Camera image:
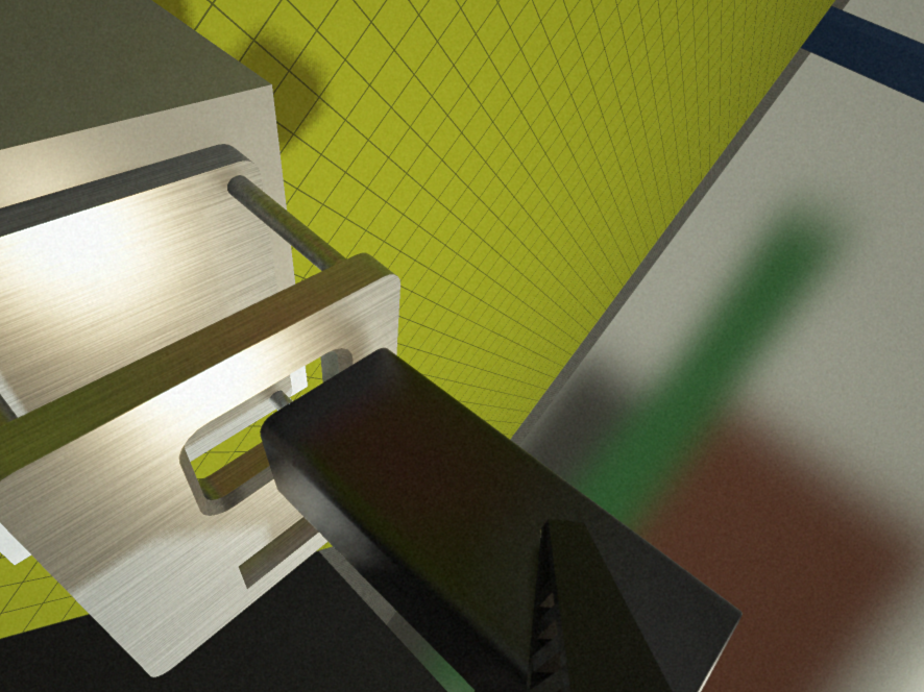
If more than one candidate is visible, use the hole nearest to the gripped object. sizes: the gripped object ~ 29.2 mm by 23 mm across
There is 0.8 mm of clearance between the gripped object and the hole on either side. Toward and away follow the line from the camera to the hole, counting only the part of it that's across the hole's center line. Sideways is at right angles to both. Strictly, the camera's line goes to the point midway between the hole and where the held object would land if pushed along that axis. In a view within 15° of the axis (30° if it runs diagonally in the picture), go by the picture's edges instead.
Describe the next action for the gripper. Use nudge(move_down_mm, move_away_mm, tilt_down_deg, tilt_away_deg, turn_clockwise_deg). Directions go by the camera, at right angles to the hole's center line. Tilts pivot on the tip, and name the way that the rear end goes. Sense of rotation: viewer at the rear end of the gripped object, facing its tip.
nudge(8.7, -3.2, 2, 6, 0)
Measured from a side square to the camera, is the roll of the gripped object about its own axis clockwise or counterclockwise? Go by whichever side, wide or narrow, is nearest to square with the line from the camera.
Clockwise
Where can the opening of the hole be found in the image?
[279, 431]
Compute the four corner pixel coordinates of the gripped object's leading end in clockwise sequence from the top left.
[255, 422], [388, 341], [394, 415], [279, 498]
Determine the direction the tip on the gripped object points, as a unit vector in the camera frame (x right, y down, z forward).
[-0.76, -0.49, 0.42]
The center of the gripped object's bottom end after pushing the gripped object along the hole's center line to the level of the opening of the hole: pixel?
[320, 405]
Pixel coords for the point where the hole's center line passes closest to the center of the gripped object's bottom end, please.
[293, 446]
